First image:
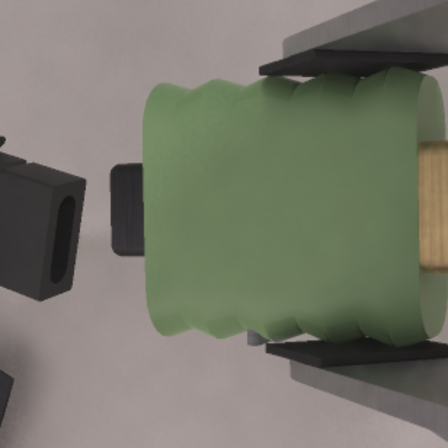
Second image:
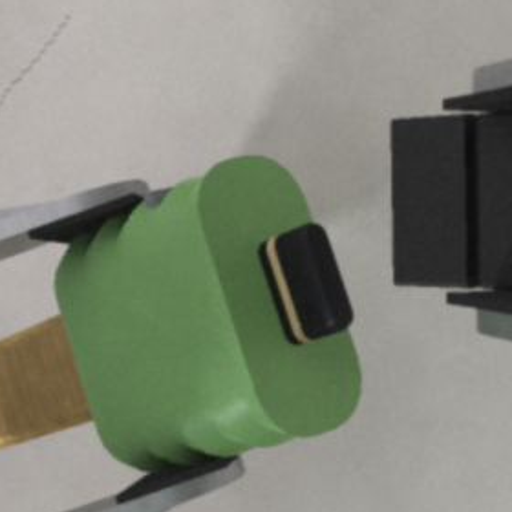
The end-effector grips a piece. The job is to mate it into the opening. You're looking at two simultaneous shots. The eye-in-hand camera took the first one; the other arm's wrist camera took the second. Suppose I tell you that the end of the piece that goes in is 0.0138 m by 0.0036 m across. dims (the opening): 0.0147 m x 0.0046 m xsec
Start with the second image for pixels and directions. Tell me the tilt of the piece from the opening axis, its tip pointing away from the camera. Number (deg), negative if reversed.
-6
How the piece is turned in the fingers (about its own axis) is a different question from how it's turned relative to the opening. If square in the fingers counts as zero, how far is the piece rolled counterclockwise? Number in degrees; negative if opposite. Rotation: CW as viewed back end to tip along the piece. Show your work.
Across its tip, its midline runs from [313, 224] to [347, 325]
Square in the fingers, that would run from [312, 224] to [347, 325]
So it's rolled about 1° counterclockwise
Final answer: +1
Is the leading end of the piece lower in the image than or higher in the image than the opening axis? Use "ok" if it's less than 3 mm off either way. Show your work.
Tip at [330, 274], opening at [416, 201]
Gap along the axis ≈ 10.9 mm
Pushed straight in, it lands at [400, 277]
Its miss has a component of 75.7 px down in the image
Scale that way ≈ 8.62 px/mm
Offset = 75.7 / 8.62 = 8.8 mm
Final answer: lower
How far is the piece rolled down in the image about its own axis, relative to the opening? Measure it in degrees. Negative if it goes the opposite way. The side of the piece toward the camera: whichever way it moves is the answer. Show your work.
Across its tip, its midline runs from [313, 224] to [347, 325]
Matched to the opening, that would run from [319, 223] to [341, 327]
So it's rolled about 9° down in the image
Final answer: +9
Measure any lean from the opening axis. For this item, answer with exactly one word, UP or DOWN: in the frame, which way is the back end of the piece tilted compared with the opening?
DOWN
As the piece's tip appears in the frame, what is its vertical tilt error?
Tip tilted up
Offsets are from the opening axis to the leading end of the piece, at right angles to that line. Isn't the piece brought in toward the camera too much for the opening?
Yes
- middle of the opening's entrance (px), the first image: [62, 240]
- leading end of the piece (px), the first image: [116, 210]
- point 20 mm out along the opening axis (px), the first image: [169, 278]
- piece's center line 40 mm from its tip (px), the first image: [381, 206]
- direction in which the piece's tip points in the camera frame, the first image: [-0.89, 0.01, 0.46]
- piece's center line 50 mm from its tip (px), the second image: [111, 356]
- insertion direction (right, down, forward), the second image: [0.71, -0.01, -0.70]
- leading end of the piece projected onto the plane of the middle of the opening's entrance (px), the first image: [57, 190]
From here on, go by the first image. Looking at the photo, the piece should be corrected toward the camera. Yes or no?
No
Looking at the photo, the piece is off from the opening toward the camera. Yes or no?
Yes
